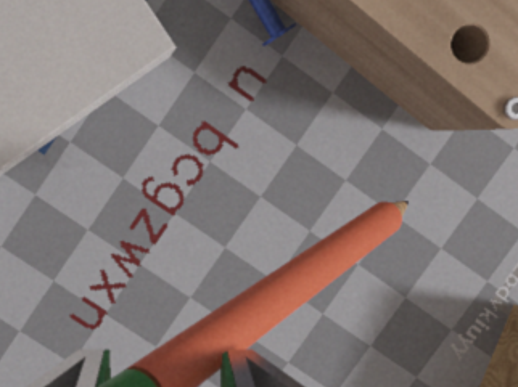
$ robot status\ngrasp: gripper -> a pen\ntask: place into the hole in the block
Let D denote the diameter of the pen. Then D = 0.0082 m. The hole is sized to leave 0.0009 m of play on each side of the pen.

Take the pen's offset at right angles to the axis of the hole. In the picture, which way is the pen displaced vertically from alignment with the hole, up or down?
Down

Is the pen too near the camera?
Yes

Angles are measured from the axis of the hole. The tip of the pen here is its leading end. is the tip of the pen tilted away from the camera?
yes

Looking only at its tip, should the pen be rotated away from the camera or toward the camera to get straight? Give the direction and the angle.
Toward the camera, 38.3°

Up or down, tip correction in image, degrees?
Down 7.2°

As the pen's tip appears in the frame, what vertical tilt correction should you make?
Tip tilted down
